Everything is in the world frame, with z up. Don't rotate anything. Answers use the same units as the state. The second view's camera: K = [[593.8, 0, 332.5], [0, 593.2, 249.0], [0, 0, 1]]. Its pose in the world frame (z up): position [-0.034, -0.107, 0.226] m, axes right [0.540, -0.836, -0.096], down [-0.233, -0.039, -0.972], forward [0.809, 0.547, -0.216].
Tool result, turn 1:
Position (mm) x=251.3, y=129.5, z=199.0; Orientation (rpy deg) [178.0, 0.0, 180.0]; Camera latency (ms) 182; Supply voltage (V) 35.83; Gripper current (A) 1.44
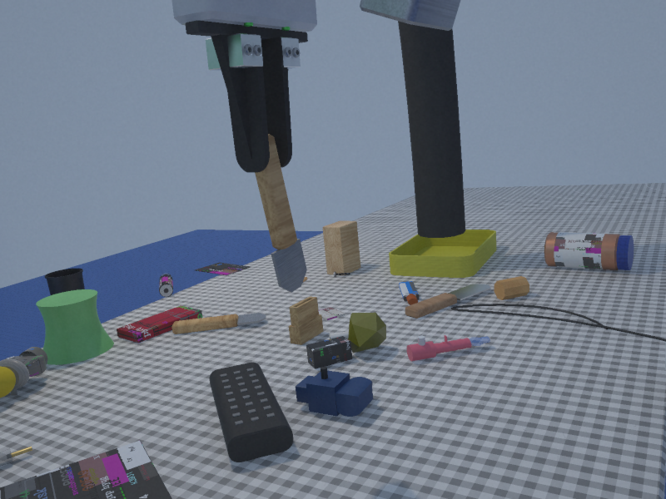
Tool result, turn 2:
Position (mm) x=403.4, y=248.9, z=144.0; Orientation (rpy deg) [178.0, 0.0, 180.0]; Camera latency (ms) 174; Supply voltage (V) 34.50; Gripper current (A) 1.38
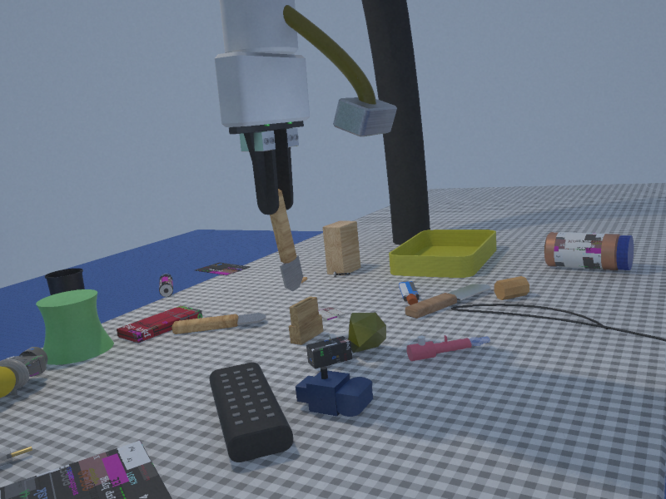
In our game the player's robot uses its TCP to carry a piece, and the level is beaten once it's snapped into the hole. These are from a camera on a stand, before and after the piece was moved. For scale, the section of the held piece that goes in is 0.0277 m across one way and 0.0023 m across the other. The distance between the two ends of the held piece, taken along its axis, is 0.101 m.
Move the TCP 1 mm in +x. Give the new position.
x=404.4, y=248.9, z=144.0
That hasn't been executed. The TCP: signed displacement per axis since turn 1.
x=152.1, y=119.4, z=-55.0
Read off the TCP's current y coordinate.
248.9 mm
